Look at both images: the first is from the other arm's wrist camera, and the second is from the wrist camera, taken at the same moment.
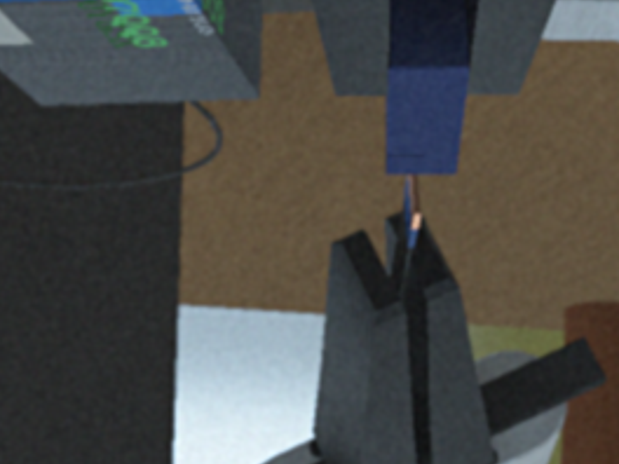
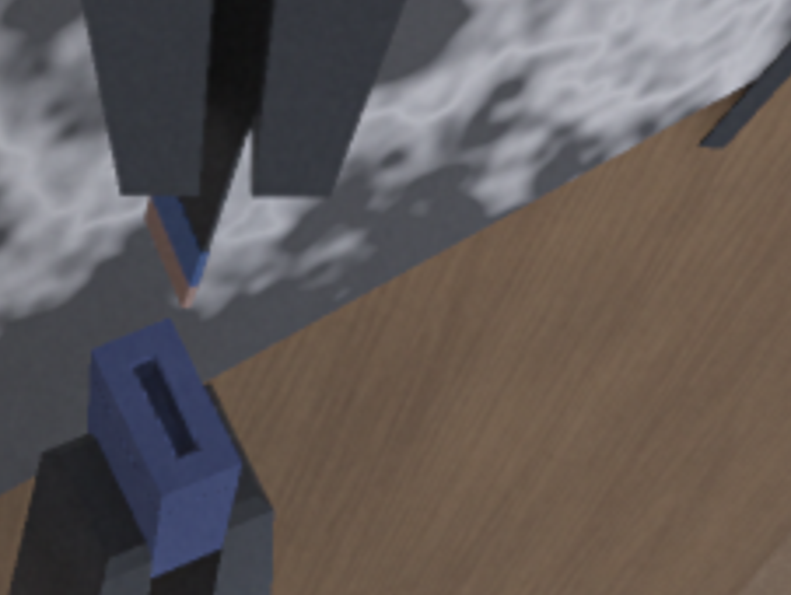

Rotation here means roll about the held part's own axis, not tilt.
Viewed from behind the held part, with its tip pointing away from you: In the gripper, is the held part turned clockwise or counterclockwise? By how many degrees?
Counterclockwise, 22.2°

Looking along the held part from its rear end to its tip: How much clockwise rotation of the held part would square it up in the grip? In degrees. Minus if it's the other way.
22.2

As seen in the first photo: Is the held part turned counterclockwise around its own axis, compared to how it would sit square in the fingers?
No
